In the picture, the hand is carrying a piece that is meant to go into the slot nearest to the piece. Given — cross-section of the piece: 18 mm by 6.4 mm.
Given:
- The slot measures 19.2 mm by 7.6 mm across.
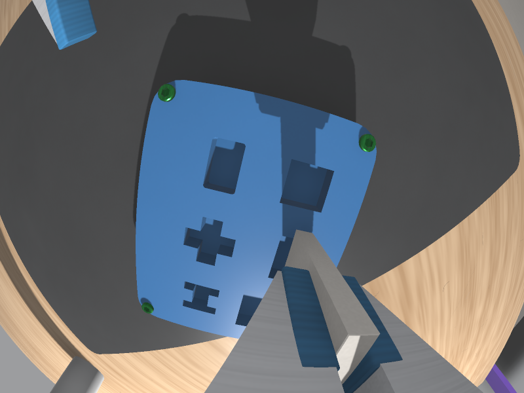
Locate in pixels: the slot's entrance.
[284, 259]
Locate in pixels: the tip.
[297, 253]
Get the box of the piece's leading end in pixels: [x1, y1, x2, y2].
[282, 229, 312, 274]
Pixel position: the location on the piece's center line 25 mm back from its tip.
[312, 290]
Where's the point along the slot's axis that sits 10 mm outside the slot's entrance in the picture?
[286, 274]
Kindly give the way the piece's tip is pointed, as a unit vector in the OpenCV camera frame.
[-0.02, -0.18, 0.98]
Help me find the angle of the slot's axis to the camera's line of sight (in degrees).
31
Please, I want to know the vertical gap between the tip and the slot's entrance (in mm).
1
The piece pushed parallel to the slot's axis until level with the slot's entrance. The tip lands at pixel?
[297, 252]
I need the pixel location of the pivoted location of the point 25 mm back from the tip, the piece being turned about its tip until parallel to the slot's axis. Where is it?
[309, 295]
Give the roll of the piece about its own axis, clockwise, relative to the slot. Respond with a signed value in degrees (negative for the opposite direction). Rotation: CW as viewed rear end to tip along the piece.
0
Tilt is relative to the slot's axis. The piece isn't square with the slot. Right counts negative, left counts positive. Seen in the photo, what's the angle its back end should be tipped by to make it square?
2°
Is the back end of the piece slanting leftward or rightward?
It slants rightward.
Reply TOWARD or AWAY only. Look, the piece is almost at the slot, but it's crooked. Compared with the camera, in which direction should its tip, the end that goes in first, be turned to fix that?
TOWARD
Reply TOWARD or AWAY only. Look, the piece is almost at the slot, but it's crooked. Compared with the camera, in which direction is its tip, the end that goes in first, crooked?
AWAY
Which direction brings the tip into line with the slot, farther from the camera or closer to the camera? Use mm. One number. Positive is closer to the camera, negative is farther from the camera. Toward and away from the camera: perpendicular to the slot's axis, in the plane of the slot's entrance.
-2
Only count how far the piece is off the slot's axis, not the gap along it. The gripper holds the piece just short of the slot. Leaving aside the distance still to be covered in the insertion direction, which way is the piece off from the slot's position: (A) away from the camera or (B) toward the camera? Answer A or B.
B
